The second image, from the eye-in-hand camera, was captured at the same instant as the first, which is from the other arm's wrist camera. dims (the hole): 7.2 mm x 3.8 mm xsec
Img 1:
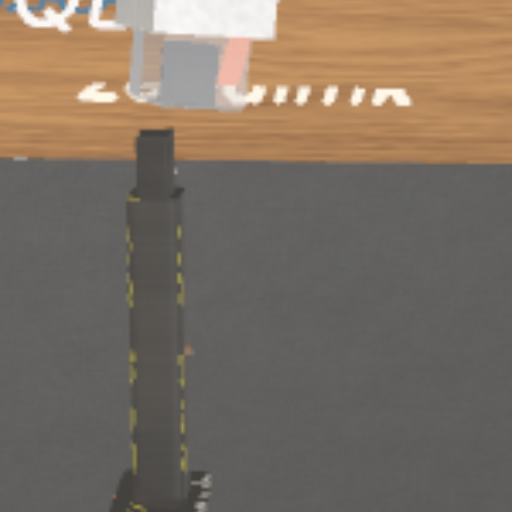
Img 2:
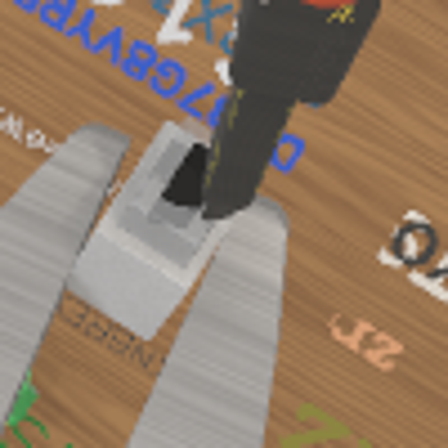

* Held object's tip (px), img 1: (154,132)
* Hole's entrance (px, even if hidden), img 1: (184,103)
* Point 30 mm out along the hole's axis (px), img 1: (156,424)
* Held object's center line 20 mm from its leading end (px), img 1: (159,349)
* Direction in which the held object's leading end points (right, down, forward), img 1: [-0.04, -0.99, -0.14]
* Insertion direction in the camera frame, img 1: [0.06, -0.99, -0.13]
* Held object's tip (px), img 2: (222,193)
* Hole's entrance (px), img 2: (194,179)
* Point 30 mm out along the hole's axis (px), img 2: (285,47)
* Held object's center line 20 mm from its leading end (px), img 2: (260,97)
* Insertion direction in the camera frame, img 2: [-0.14, 0.35, 0.92]
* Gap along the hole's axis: 3 mm
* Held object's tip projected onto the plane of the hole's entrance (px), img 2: (214,203)
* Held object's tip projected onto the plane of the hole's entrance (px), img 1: (157,103)

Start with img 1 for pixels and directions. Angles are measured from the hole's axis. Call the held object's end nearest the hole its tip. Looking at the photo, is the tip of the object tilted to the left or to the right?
To the left.

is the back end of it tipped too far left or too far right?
right

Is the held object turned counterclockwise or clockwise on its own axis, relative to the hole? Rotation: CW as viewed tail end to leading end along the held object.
Counterclockwise

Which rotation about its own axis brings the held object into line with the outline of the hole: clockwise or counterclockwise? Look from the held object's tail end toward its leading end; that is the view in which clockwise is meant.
Clockwise

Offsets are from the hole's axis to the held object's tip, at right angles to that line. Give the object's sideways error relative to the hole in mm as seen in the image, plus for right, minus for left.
-2 mm

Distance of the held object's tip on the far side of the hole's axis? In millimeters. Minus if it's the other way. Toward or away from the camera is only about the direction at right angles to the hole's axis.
-2

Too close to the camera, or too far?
Too close.

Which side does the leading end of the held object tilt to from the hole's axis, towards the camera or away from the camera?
Towards

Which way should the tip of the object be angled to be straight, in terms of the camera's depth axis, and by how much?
Away from the camera, 2°

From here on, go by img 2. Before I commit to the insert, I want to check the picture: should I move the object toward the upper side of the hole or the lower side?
Move it toward the upper side in the picture.
